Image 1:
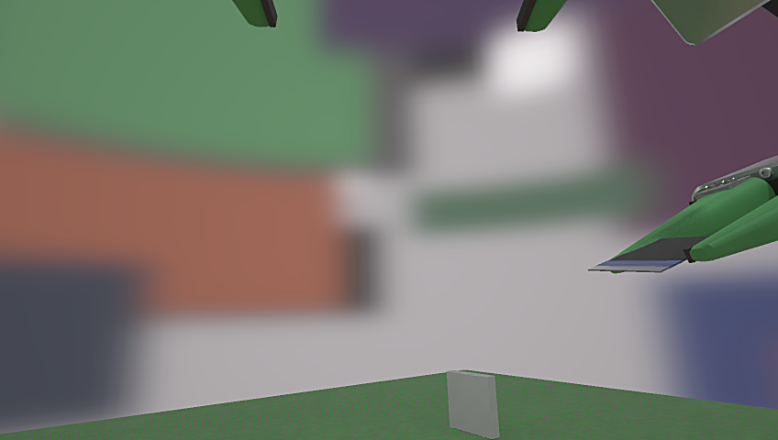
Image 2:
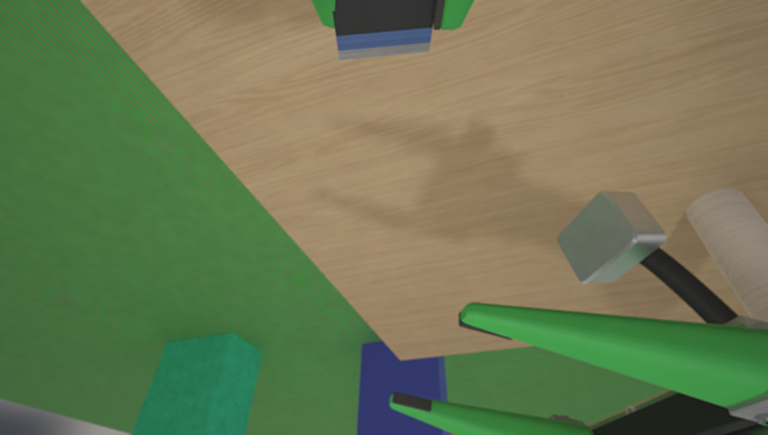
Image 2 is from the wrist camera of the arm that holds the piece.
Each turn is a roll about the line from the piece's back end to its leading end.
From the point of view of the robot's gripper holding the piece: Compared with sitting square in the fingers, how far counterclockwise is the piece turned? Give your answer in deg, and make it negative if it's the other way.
8

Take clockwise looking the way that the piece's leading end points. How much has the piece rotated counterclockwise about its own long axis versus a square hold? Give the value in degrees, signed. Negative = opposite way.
8

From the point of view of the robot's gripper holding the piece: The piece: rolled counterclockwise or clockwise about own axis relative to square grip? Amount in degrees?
Counterclockwise, 8°

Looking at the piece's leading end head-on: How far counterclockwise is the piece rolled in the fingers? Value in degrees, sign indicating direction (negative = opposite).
-8
